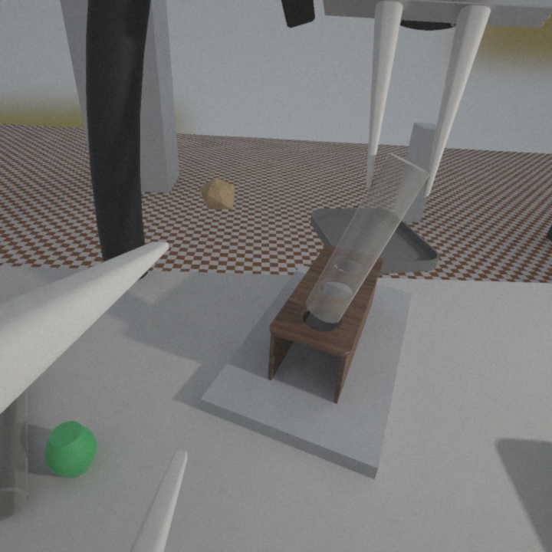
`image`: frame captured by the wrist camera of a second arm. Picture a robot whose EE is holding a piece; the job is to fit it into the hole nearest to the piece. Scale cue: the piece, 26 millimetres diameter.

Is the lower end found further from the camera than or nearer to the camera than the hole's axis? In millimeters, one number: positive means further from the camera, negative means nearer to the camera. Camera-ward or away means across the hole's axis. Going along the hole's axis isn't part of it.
-7

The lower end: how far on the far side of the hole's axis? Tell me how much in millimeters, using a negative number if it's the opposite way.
-7

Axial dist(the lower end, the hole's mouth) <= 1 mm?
no

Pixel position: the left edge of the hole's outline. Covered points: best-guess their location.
(302, 314)

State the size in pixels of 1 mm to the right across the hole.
1.4

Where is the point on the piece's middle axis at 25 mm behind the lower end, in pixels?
(339, 282)

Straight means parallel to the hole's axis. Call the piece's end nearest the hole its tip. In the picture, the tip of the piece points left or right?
left

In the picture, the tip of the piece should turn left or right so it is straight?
right

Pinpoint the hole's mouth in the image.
(320, 317)

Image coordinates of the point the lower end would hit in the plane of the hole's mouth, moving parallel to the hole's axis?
(320, 323)

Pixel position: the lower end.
(322, 311)

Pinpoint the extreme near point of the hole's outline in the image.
(319, 329)

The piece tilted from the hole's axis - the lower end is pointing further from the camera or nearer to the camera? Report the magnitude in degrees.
nearer, 8 deg

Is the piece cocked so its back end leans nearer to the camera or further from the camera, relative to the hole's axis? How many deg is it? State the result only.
further, 8 deg

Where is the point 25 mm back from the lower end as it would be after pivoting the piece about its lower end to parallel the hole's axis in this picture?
(326, 281)
